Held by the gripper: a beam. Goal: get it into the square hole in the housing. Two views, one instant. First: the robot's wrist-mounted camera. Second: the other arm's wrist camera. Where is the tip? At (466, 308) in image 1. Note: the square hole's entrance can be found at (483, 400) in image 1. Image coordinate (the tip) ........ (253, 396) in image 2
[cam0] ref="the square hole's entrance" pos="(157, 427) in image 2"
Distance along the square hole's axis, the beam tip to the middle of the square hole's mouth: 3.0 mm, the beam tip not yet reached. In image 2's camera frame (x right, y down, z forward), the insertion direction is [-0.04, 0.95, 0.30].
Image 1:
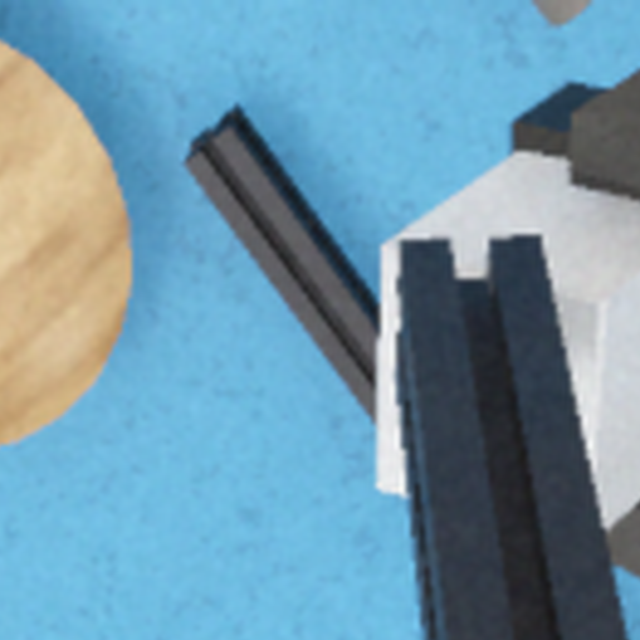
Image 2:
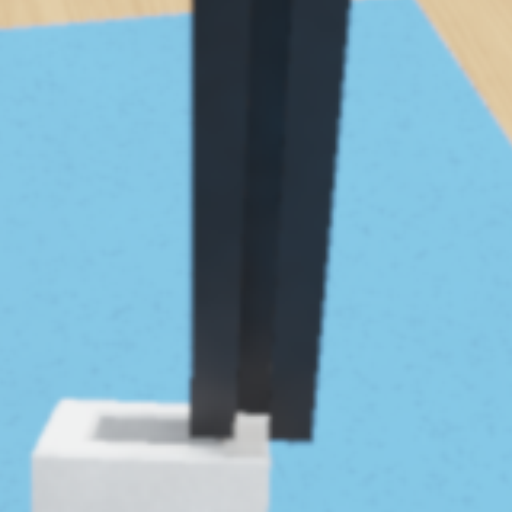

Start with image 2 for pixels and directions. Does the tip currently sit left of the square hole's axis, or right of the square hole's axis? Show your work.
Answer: Tip at (253, 396), square hole at (157, 427)
Gap along the axis ≈ 3.0 mm
Pushed straight in, it lands at (251, 430)
Its miss has a component of 93.9 px right
Scale that way ≈ 12.04 px/mm
Offset = 93.9 / 12.04 = 7.8 mm
=> Right

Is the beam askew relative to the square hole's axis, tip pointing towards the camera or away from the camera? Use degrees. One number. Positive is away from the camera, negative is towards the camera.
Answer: 34
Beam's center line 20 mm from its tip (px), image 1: (486, 436)
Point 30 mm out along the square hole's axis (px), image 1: (263, 573)
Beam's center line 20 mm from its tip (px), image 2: (261, 207)
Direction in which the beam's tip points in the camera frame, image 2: [-0.04, 0.63, 0.78]
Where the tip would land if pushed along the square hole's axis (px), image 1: (486, 293)

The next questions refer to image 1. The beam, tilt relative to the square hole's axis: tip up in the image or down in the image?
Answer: Up
